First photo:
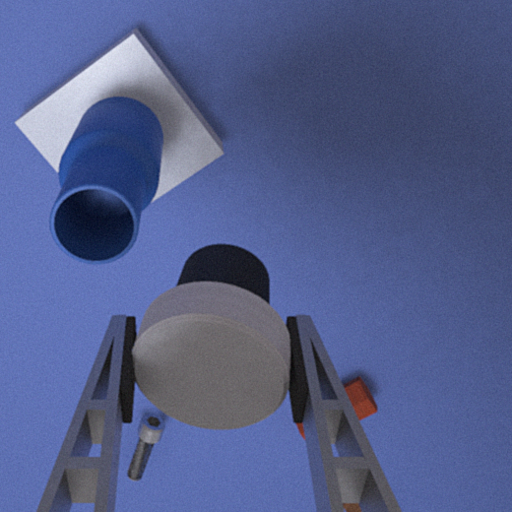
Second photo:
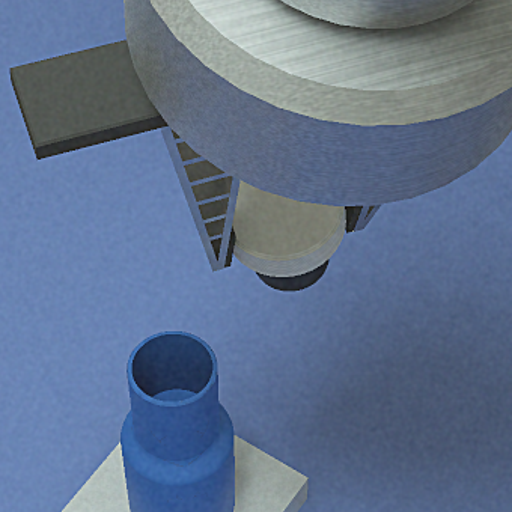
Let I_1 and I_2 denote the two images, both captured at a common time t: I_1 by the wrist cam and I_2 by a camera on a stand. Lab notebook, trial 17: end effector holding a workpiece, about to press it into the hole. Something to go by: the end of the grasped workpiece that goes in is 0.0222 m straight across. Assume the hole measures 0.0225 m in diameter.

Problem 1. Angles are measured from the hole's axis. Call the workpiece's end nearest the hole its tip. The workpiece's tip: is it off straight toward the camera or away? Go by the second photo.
Away, by 11°.
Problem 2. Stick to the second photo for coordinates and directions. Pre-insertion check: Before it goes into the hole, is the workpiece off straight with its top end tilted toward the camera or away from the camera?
Its top end is tilted 11° toward the camera.
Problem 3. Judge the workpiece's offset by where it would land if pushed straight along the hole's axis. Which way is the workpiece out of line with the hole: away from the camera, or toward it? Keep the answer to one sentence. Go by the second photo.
It is out of line away from the camera.
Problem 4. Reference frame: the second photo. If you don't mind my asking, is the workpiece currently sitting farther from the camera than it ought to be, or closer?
farther
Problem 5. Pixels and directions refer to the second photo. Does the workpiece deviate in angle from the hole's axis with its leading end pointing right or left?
right
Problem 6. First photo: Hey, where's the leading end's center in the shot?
(225, 279)
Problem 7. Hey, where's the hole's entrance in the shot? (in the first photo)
(94, 225)
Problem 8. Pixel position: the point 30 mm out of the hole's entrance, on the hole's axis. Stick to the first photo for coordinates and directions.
(77, 282)
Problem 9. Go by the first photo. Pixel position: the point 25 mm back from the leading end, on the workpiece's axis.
(211, 359)
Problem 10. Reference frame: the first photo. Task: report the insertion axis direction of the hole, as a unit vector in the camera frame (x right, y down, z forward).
[0.00, -0.35, 0.94]
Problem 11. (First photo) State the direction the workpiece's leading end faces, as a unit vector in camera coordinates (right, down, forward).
[0.16, -0.48, 0.86]
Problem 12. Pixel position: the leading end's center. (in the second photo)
(290, 256)
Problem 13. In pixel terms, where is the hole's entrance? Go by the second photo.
(172, 367)
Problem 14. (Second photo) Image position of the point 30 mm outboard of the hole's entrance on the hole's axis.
(167, 303)
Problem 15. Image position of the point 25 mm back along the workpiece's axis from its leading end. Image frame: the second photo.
(282, 211)
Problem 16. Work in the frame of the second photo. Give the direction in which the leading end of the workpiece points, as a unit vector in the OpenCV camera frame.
[0.08, 0.39, 0.92]
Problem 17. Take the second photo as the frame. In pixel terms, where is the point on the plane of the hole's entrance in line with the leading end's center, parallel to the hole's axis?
(288, 326)
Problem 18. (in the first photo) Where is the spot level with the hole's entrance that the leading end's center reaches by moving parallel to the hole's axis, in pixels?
(219, 218)
